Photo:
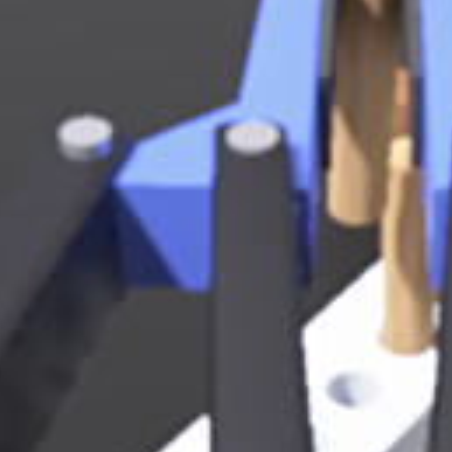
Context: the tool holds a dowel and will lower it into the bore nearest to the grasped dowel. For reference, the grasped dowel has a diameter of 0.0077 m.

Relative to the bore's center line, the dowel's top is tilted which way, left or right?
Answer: Right
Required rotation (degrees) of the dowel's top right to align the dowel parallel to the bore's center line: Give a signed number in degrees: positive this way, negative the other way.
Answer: -2
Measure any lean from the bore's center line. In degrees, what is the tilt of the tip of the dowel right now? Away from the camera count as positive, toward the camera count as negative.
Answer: +4°
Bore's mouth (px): [355, 385]
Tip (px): [358, 204]
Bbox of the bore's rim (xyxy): [325, 365, 384, 406]
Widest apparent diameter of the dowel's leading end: 59 px
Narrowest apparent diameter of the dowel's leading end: 39 px
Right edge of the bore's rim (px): [384, 386]
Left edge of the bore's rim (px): [325, 385]
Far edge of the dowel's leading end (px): [358, 185]
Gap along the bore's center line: 33 mm
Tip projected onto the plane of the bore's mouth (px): [355, 385]
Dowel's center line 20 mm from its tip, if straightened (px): [360, 78]
